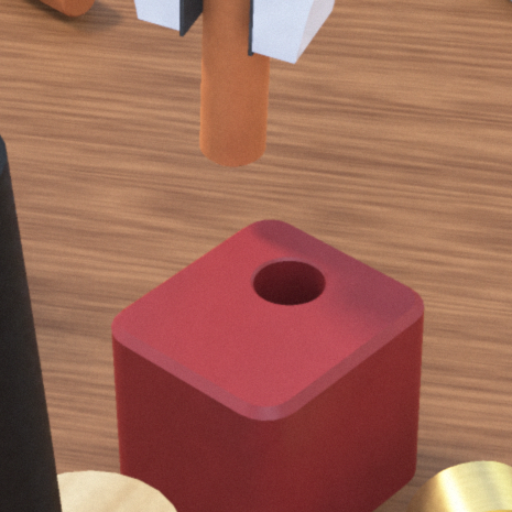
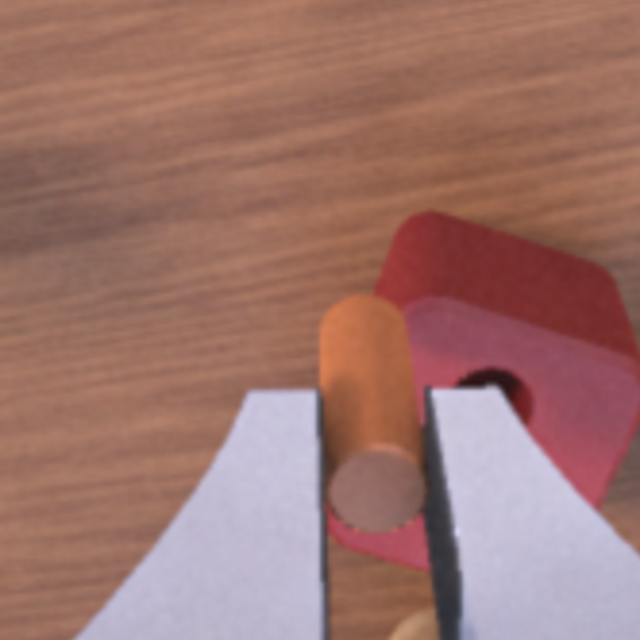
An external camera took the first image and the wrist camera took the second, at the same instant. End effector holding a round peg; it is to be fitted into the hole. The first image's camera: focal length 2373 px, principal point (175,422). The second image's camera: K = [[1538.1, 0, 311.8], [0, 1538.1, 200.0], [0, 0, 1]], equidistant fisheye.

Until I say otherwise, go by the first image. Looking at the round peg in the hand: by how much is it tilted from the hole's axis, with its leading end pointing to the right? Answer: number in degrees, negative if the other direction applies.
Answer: -2
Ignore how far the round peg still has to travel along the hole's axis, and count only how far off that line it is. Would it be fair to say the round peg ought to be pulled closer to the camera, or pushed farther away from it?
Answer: pulled
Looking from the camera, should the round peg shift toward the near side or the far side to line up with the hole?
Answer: Near side
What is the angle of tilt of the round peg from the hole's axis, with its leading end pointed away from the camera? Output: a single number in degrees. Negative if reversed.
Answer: +4
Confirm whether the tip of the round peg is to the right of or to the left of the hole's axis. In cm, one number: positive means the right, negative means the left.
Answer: -0.80
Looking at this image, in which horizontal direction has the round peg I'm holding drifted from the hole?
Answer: To the left.
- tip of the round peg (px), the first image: (232,147)
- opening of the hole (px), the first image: (289,280)
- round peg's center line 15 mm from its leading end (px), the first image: (235,64)
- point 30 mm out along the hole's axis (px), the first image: (289,105)
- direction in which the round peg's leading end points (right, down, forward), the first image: [-0.01, 0.70, 0.72]
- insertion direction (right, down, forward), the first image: [0.03, 0.75, 0.66]
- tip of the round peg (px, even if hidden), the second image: (363,332)
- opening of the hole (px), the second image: (489,409)
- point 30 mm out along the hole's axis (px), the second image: (503,538)
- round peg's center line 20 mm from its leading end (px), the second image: (371,422)
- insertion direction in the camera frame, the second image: [0.06, -0.31, 0.95]
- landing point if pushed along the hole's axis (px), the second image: (365,298)
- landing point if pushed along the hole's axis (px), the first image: (233,202)
